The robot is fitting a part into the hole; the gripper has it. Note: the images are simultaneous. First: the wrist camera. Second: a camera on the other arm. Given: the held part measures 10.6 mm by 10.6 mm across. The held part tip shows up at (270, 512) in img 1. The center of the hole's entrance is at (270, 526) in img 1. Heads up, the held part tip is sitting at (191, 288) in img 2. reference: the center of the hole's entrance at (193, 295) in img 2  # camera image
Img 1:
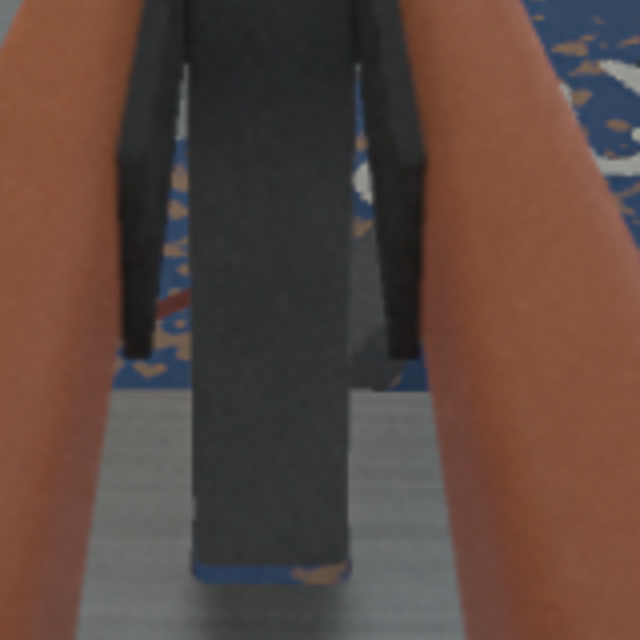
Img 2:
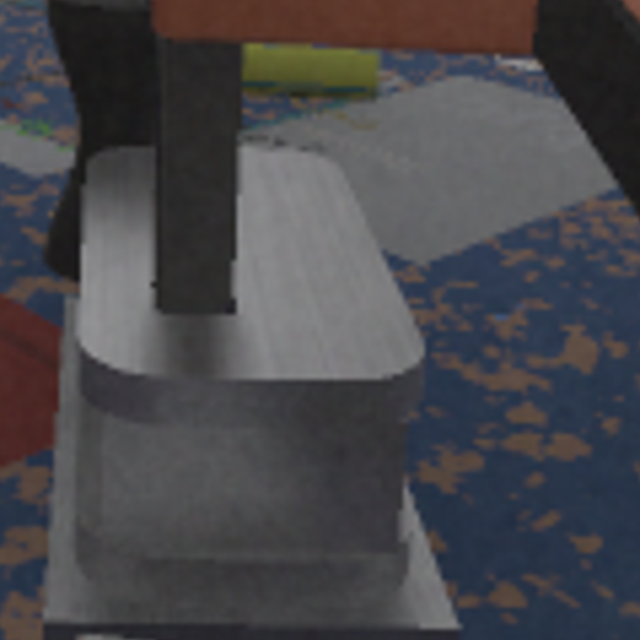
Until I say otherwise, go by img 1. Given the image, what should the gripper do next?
It's lined up and straight, so push it straight in.
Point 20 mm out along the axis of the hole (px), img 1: (271, 287)
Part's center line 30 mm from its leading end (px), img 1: (270, 140)
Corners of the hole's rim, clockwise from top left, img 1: (196, 472), (345, 474), (352, 584), (188, 583)
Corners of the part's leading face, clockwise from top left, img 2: (151, 271), (227, 273), (234, 306), (154, 305)
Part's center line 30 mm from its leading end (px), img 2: (199, 74)
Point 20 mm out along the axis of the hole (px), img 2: (198, 154)
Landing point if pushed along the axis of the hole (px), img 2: (191, 295)
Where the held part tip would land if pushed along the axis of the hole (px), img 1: (270, 523)
